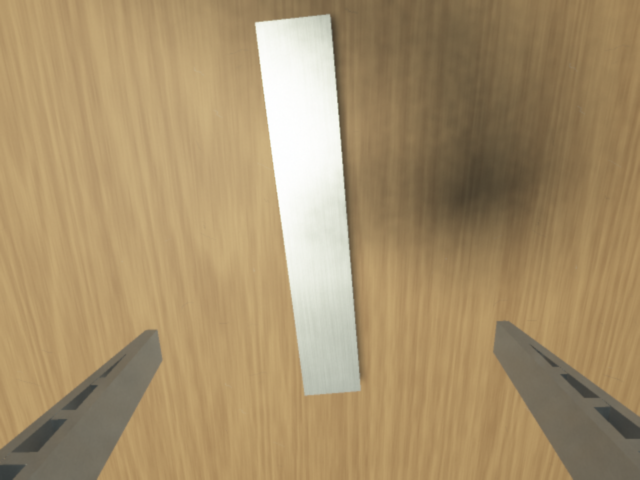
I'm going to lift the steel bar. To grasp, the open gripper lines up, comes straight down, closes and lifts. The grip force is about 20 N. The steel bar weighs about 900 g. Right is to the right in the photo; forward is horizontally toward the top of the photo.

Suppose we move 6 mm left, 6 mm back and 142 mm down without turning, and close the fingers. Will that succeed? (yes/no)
yes

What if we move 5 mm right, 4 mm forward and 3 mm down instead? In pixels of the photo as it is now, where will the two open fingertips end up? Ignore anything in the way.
(176, 327) and (507, 319)

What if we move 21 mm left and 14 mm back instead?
(99, 383) and (422, 375)

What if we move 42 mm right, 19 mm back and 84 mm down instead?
(306, 287) and (505, 282)

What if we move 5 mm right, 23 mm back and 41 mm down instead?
(215, 338) and (459, 332)
